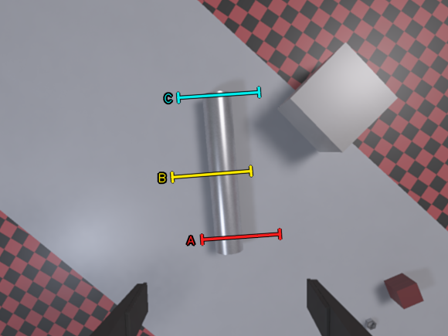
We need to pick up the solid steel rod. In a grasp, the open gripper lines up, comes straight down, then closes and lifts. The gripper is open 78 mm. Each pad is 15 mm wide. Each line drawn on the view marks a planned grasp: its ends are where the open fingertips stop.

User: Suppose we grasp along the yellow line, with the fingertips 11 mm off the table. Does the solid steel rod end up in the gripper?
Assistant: Yes.
